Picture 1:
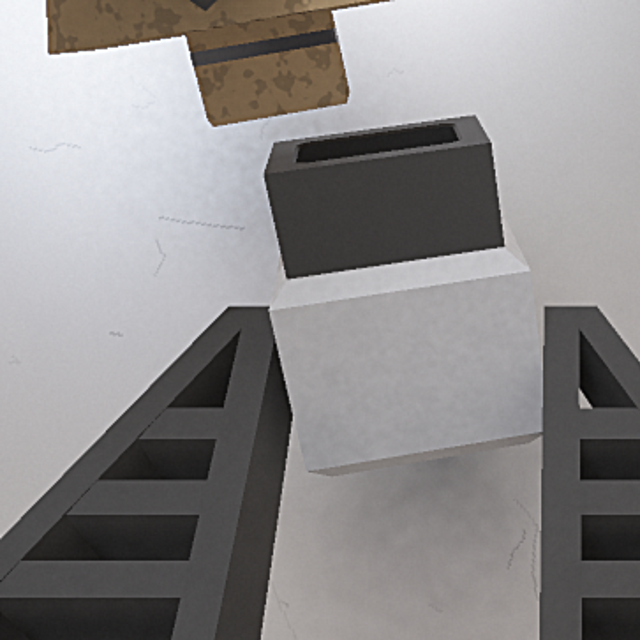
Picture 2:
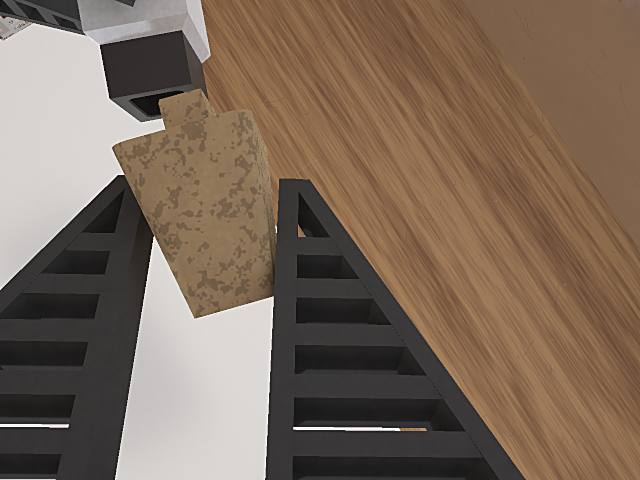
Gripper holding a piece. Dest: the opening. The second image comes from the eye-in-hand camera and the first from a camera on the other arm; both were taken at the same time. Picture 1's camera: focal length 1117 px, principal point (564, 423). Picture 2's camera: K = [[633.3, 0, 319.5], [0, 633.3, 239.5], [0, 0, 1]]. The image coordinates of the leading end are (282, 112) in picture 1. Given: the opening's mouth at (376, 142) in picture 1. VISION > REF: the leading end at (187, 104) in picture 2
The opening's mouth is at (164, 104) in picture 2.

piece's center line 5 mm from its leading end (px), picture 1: (266, 44)
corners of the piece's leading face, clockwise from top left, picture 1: (212, 127), (222, 121), (348, 98), (346, 103)
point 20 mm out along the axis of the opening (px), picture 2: (188, 234)
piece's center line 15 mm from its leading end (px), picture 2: (215, 206)
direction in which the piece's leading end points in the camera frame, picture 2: [-0.27, -0.96, 0.06]
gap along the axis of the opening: 2 mm
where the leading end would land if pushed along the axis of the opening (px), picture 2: (184, 87)
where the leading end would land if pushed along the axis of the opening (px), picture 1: (289, 143)

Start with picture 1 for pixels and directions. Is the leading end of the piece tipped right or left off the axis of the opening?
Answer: right

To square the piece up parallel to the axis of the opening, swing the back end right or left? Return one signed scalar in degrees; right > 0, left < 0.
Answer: +2

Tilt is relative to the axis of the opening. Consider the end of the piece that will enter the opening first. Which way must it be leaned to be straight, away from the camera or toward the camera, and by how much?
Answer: Away from the camera, 5°

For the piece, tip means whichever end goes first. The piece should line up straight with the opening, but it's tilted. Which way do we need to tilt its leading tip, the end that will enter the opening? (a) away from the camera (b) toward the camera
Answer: a

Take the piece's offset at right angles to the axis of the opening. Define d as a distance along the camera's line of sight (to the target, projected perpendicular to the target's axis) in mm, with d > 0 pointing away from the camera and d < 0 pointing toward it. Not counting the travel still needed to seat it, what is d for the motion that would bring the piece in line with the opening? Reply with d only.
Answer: -5

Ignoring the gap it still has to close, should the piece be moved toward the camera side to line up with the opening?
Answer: Yes

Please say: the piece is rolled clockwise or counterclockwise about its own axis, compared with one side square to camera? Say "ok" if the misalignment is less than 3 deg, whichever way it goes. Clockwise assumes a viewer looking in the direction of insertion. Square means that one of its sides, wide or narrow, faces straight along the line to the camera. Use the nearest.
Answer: clockwise

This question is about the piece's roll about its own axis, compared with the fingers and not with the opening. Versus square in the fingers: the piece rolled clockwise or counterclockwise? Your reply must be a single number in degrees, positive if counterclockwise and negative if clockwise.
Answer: +2

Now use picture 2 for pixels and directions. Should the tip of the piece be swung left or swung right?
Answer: It should be swung right.

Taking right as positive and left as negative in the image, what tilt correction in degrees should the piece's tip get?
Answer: 5°

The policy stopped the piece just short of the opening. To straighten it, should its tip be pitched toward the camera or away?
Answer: Its tip should be pitched toward the camera.

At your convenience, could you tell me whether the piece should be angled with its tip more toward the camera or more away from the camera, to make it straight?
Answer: Toward
